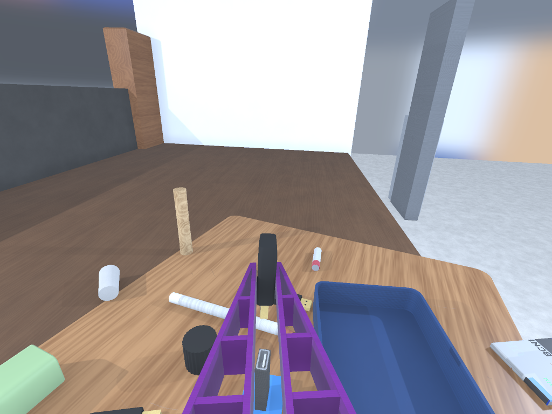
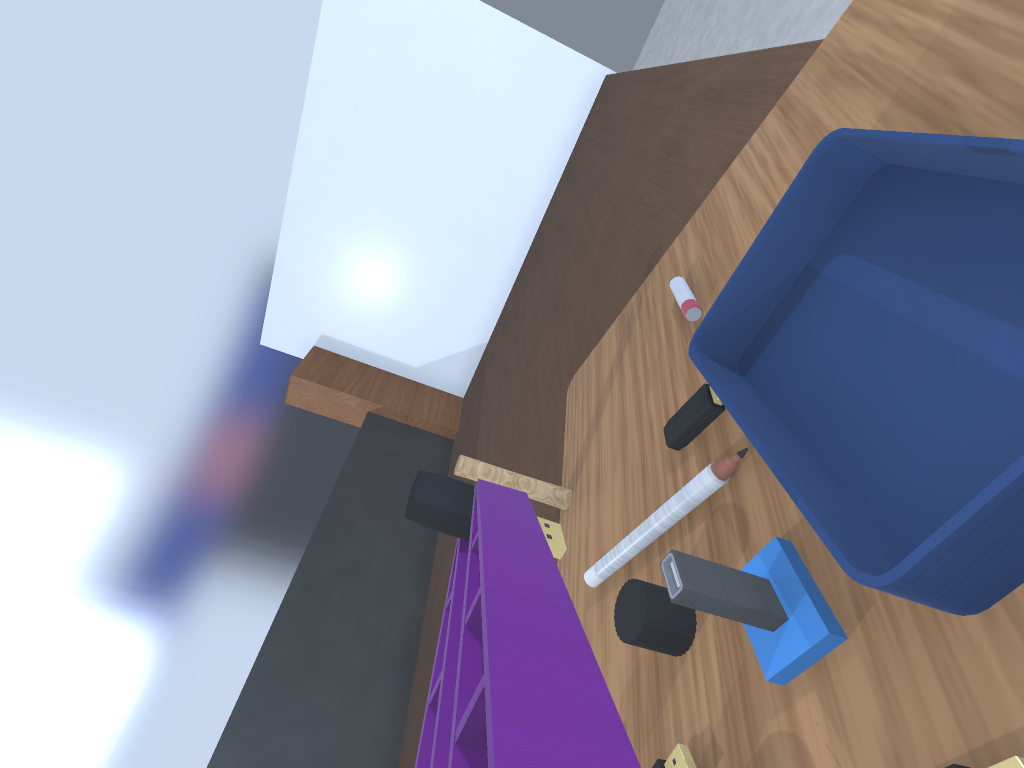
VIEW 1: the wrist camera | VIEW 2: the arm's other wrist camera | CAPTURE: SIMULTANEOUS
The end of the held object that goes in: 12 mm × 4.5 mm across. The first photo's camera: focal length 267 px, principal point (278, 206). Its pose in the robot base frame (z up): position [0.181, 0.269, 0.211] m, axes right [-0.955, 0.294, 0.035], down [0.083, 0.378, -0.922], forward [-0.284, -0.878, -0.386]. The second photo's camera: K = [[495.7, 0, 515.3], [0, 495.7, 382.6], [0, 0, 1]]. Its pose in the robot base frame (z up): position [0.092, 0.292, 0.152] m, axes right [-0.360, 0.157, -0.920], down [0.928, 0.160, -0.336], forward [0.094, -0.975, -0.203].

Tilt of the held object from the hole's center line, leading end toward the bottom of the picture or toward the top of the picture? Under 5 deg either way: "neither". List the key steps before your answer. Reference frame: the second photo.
Leading end at (560, 541)
30 mm back along its center line: (473, 513)
If it were straight, that would be at (472, 515)
The difference has a component of 2.0 px toward the top of the picture
At about 3.4 px/mm, that's 2.0 / 3.4 = 0.6 mm
Its tail end leans asin(0.6 / 30) = 1° that way, so its leading end points toward the bottom of the picture
So: neither
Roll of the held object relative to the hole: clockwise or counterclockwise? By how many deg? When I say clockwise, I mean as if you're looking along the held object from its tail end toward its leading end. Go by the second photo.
10 deg counterclockwise
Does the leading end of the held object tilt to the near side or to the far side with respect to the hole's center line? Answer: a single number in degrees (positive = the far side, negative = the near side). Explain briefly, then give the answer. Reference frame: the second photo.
If it were straight, the held object would be seen about 68° from end-on
It's seen about 66° from end-on
Its tail end leans 68 - 66 = 2° to the near side, so its leading end points to the far side
So: 2
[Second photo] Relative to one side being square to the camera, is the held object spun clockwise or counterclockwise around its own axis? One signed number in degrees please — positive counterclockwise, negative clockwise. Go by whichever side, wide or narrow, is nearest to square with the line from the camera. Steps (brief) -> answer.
Across its leading end, its midline runs from (557, 546) to (564, 536)
Square to the camera, that would run from (558, 548) to (562, 534)
So it's rolled about 35° clockwise
So: -35
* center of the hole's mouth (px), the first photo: (263, 359)
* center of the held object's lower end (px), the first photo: (263, 311)
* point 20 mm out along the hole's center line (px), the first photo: (263, 337)
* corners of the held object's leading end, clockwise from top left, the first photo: (260, 304), (267, 304), (267, 319), (260, 319)
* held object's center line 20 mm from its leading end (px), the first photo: (265, 285)
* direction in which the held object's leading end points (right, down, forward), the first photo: [-0.07, 0.92, 0.40]
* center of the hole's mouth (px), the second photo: (671, 575)
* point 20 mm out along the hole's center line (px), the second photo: (619, 559)
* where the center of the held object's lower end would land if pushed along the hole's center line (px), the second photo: (671, 574)
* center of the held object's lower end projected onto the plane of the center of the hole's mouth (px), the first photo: (263, 359)
